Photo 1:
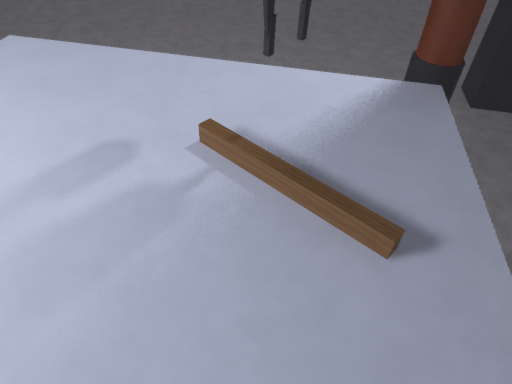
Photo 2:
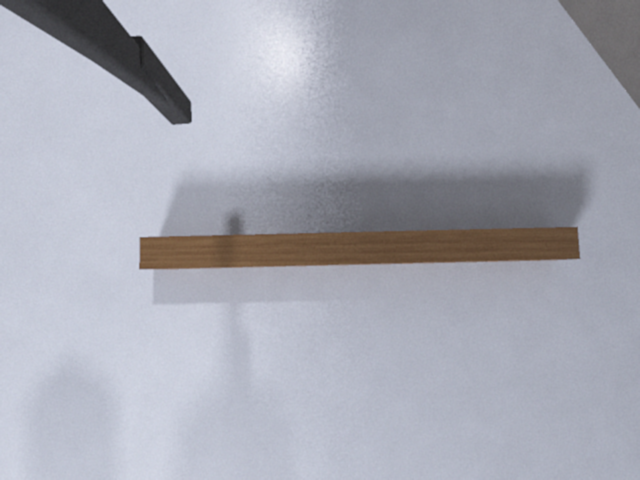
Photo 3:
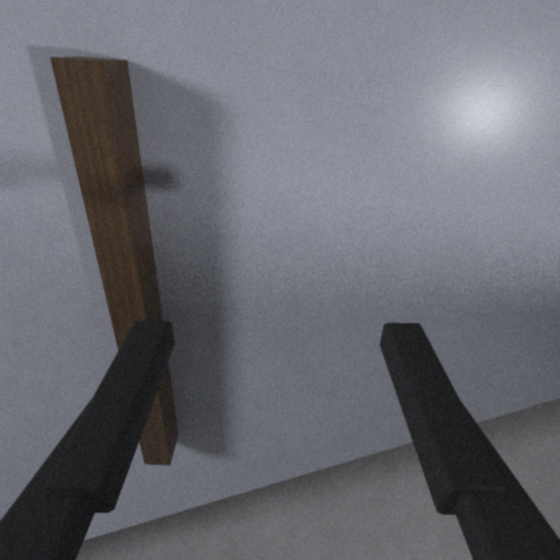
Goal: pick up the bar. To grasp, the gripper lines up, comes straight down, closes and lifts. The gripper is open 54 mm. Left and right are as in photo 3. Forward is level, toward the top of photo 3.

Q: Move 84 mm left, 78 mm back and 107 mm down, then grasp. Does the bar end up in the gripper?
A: Yes.

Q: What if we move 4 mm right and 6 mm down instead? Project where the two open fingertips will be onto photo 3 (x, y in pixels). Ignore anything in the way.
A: (193, 317) and (389, 319)

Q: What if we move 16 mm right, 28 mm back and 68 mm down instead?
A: (254, 283) and (372, 284)

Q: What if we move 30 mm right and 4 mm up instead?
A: (290, 341) and (504, 343)

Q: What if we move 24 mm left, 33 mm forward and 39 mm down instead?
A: (108, 165) and (286, 167)

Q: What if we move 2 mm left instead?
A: (167, 333) and (374, 335)

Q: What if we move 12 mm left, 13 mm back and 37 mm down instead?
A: (171, 293) and (318, 295)

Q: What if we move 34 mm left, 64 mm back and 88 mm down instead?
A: (170, 317) and (267, 318)

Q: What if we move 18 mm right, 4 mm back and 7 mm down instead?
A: (246, 328) and (437, 330)
